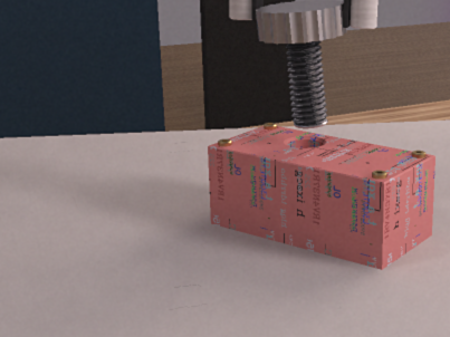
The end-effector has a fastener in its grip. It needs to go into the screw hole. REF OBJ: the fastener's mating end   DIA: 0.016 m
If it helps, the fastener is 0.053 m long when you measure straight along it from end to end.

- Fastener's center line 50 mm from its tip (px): [300, 12]
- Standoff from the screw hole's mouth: 9.9 mm
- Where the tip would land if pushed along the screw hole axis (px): [310, 145]
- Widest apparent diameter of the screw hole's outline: 37 px
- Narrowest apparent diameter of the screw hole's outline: 10 px

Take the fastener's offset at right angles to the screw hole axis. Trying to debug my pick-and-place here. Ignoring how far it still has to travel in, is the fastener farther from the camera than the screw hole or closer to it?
Closer
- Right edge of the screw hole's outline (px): [323, 141]
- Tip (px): [310, 124]
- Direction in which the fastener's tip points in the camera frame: [0.08, 0.94, 0.32]

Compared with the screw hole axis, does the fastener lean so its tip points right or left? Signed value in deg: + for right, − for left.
5

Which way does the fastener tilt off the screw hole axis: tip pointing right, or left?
Right
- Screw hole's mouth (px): [305, 141]
